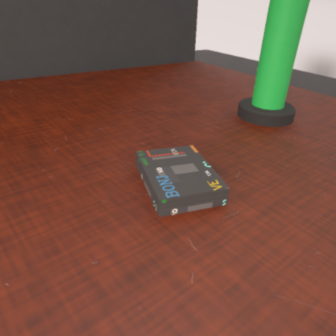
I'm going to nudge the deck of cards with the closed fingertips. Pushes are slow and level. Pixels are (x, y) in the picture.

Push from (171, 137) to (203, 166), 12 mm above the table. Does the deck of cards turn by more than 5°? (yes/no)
yes
